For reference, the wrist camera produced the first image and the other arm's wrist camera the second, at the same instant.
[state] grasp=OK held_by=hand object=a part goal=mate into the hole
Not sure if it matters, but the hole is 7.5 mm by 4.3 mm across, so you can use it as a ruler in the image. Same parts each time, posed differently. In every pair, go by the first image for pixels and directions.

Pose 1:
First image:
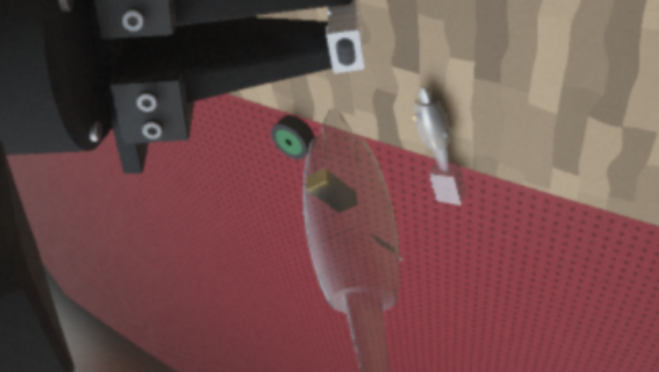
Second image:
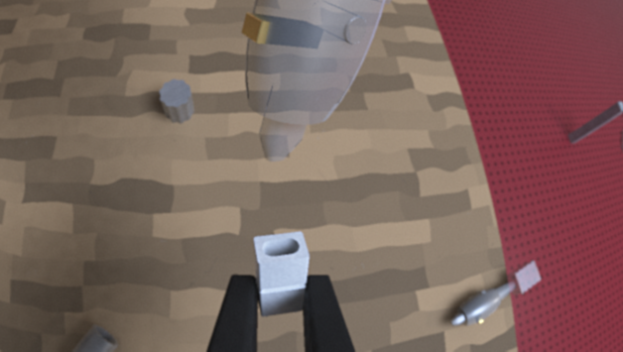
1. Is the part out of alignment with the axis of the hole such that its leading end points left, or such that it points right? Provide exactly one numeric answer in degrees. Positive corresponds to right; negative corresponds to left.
-5.4
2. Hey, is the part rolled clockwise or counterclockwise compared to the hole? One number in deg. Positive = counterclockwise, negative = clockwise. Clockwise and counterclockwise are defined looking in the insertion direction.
+24.3
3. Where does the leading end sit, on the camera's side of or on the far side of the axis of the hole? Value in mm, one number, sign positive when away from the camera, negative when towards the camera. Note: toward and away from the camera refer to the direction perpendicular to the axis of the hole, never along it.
-2
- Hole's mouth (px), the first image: (345, 52)

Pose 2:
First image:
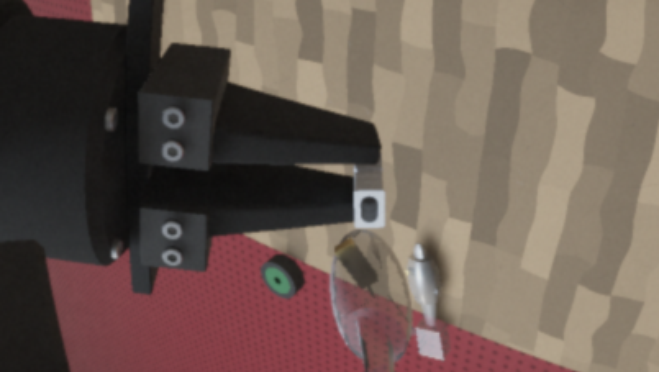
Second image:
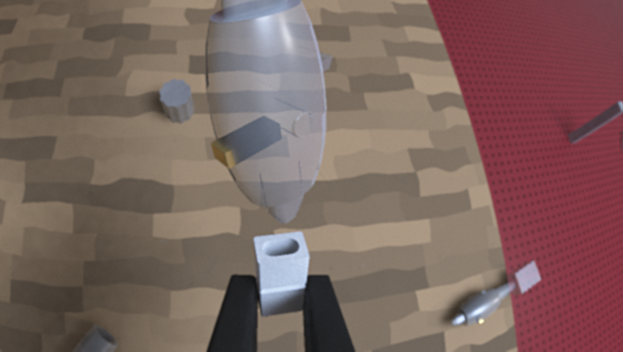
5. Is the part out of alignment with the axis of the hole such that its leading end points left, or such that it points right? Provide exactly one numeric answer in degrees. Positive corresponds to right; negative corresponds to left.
-2.1
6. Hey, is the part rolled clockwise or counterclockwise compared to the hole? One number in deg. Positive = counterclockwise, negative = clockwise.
+30.2
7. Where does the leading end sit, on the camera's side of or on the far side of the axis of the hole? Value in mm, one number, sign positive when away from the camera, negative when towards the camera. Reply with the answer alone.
+1
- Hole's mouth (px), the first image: (369, 209)

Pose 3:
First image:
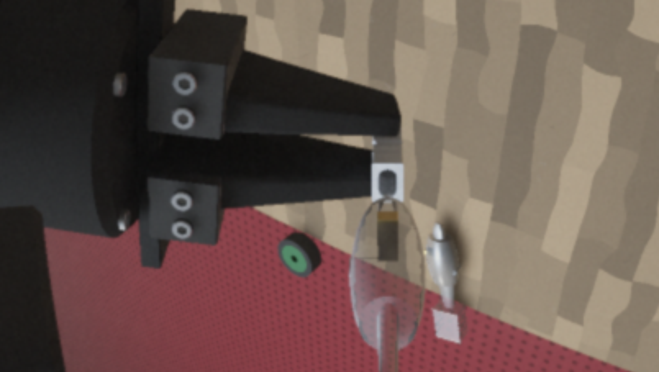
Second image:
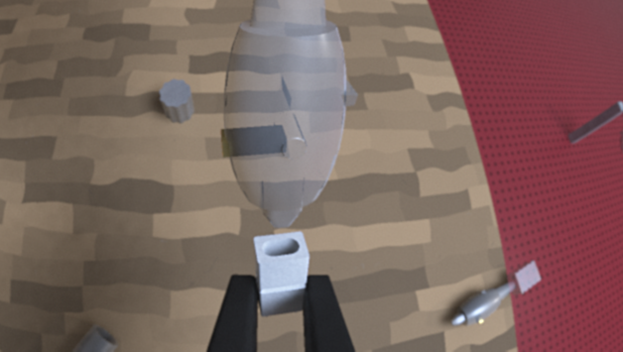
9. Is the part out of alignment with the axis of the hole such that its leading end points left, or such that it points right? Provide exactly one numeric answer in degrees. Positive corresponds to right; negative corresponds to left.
0.0
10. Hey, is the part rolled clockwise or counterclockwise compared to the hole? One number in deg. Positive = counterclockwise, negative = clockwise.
0.0
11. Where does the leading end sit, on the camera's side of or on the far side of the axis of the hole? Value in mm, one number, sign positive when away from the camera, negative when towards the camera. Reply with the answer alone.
0
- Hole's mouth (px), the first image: (387, 183)
